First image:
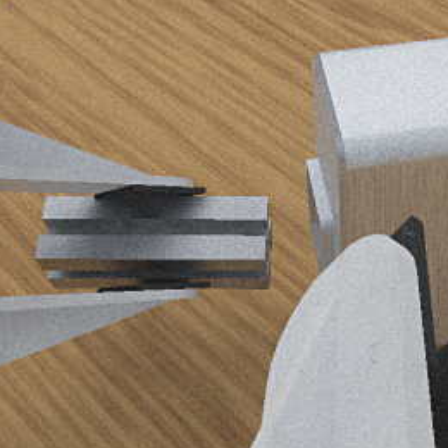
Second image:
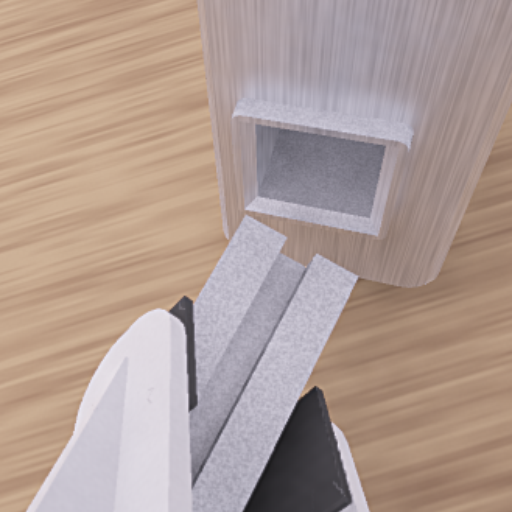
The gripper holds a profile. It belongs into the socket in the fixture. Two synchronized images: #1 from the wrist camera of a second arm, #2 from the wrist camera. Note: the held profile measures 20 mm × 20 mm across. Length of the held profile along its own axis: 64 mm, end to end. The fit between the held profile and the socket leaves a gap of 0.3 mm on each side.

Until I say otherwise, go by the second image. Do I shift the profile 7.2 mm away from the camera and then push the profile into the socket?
No. That move goes the wrong way. Tilt the profile's tail end 11° right, pivoting on its tip. Roll it 16° counterclockwise, as seen from its tail end. Shift the profile 7.2 mm toward the camera. Then guide it straight in.

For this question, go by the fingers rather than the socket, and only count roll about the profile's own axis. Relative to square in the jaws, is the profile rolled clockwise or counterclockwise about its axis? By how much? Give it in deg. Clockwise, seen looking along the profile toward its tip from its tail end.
Counterclockwise, 24°

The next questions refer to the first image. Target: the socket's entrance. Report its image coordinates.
(314, 223)

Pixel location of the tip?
(268, 243)

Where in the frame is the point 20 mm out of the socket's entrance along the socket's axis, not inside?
(245, 233)

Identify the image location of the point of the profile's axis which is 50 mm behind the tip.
(97, 243)

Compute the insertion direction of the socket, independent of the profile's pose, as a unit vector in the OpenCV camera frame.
[0.98, -0.13, 0.12]

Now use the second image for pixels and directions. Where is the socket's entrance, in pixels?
(313, 182)

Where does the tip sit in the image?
(284, 269)

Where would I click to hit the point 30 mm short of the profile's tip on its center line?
(202, 421)

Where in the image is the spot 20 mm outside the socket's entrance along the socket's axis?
(282, 284)

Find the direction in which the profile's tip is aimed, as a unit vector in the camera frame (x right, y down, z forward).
[0.48, -0.81, 0.33]

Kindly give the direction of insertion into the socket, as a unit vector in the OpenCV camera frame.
[0.31, -0.87, 0.38]

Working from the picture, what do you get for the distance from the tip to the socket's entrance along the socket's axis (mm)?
13.5 mm

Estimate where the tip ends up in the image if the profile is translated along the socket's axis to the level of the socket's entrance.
(303, 204)

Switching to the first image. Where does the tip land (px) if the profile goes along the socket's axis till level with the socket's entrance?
(314, 237)

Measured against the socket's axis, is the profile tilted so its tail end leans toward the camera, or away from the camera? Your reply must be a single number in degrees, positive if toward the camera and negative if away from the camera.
-7

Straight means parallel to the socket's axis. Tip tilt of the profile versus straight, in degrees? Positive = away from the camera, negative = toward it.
-7°
